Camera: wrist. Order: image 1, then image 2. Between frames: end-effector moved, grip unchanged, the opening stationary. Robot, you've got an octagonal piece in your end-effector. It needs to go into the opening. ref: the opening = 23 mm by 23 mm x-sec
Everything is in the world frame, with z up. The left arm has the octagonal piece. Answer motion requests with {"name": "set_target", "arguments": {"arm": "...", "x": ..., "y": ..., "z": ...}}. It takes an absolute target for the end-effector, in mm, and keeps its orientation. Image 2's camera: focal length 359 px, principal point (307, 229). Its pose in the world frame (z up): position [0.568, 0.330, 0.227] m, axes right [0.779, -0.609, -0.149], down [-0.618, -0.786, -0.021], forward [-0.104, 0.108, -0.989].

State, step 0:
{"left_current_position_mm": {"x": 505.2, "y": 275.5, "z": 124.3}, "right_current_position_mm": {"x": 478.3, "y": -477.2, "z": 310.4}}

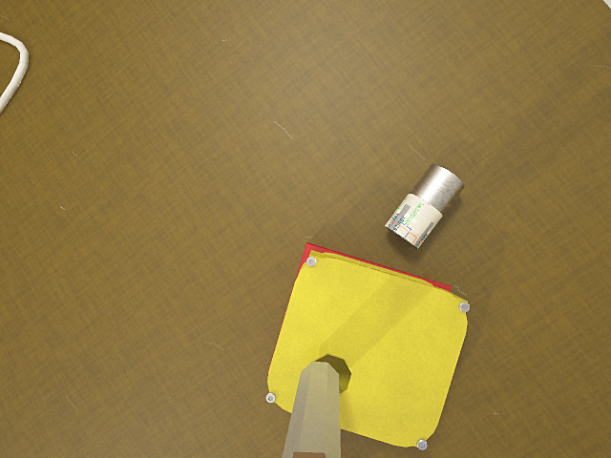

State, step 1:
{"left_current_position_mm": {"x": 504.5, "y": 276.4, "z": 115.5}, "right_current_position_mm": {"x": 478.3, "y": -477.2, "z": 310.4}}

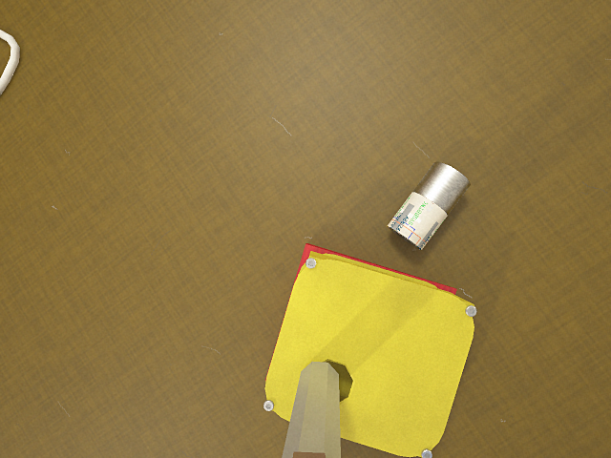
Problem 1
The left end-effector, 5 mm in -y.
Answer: {"name": "set_target", "arguments": {"arm": "left", "x": 504.5, "y": 271.4, "z": 115.5}}

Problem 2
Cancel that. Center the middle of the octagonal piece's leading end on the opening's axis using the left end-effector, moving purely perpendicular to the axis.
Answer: {"name": "set_target", "arguments": {"arm": "left", "x": 507.6, "y": 270.7, "z": 114.7}}
